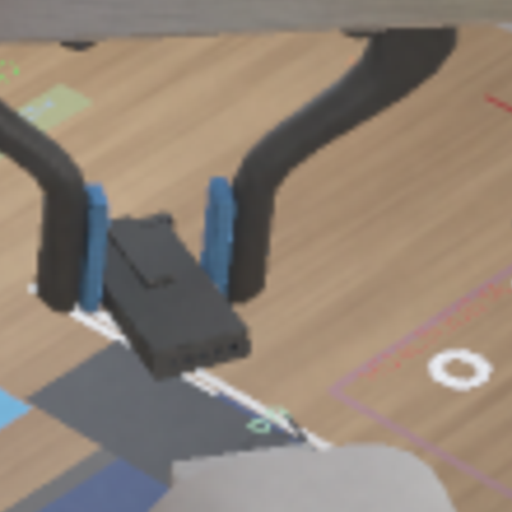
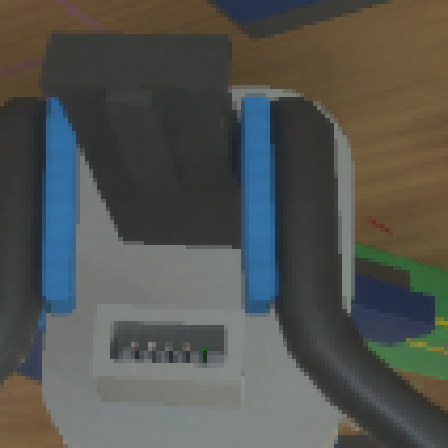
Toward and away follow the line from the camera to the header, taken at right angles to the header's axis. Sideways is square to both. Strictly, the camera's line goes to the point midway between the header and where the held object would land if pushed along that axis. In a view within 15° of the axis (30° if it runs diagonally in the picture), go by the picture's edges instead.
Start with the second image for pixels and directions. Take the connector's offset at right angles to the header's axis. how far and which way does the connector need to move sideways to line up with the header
4.0 mm left
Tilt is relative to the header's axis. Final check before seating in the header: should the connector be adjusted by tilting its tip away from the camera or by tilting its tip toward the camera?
It should be adjusted by tilting its tip 6° away from the camera.
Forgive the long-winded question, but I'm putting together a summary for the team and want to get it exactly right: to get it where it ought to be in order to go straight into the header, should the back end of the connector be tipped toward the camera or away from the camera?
Toward
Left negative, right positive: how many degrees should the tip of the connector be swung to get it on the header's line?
-6°
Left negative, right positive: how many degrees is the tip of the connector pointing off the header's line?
6°
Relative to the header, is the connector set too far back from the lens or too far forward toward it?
Too far back from the lens, 2.6 mm.
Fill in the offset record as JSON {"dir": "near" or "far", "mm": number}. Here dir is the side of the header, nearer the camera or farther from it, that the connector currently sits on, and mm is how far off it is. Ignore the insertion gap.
{"dir": "far", "mm": 2.6}
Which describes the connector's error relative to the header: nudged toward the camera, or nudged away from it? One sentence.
It's nudged away from the camera.
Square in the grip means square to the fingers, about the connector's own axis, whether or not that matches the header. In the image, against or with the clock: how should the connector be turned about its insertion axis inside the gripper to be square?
against the clock
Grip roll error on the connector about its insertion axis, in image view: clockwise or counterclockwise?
clockwise
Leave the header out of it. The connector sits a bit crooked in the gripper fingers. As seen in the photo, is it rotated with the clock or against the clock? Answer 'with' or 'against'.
with
